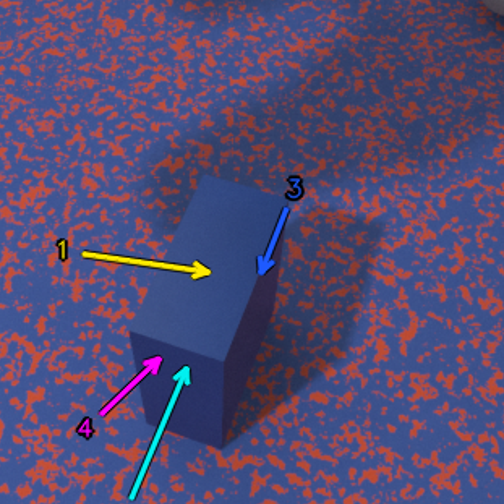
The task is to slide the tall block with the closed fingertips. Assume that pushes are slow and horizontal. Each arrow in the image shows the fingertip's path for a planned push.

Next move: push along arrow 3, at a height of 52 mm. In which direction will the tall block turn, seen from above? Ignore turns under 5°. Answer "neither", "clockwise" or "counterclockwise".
clockwise
